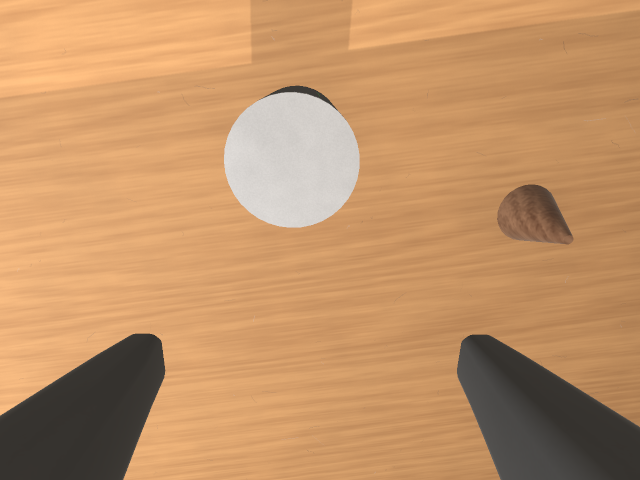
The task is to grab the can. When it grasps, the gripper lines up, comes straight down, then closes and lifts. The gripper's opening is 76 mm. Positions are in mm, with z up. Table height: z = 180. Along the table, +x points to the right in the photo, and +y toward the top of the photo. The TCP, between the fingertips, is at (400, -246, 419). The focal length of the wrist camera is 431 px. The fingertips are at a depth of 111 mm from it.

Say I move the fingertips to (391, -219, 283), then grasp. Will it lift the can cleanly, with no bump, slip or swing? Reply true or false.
true

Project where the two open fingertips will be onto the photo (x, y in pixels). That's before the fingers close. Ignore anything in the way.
(220, 156) and (364, 158)

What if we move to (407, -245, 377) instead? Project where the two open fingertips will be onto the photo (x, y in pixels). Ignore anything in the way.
(222, 280) and (440, 281)

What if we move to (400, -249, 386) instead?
(195, 303) and (426, 304)

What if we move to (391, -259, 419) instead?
(135, 400) and (419, 399)
